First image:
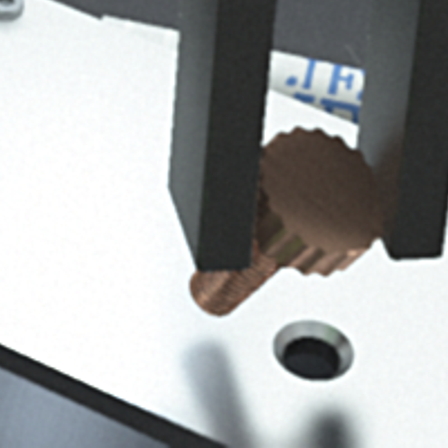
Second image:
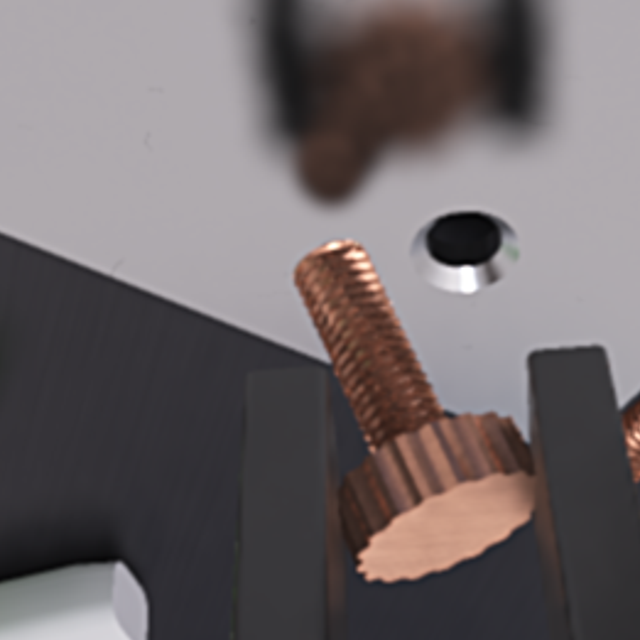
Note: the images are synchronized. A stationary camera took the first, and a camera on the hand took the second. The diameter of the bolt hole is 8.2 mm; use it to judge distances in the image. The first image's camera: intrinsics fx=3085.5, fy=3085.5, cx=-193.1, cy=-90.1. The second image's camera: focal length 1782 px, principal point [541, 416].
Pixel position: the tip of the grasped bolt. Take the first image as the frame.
[212, 293]
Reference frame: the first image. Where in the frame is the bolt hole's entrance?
[313, 350]
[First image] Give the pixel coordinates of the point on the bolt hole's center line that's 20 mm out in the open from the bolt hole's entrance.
[332, 251]
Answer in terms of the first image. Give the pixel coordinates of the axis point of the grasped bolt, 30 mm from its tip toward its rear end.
[321, 192]
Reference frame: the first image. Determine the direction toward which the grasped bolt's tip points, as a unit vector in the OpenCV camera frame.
[-0.38, 0.53, 0.76]
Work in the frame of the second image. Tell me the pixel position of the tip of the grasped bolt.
[328, 262]
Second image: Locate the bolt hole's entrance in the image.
[465, 251]
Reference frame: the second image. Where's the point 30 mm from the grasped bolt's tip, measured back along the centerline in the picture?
[449, 520]
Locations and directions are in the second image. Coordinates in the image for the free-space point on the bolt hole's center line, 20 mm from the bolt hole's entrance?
[479, 394]
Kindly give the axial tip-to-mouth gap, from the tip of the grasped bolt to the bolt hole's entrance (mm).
6.4 mm
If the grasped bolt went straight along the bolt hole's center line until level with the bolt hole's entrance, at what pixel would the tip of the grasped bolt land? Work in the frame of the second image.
[327, 218]
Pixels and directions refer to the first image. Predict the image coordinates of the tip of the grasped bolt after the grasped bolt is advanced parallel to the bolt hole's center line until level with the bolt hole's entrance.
[206, 323]
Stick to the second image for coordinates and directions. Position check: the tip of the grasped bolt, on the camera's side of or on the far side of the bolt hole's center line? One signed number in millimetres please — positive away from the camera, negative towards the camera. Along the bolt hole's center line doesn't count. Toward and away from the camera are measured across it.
-5.7
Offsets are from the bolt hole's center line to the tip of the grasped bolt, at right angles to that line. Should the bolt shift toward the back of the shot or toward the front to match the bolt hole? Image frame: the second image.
Toward the back
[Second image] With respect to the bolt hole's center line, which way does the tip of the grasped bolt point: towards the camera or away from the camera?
towards
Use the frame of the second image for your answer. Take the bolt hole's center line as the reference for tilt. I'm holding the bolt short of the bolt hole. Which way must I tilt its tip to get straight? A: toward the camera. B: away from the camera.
B
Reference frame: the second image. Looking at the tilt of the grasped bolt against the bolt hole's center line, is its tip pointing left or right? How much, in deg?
left, 19.5°
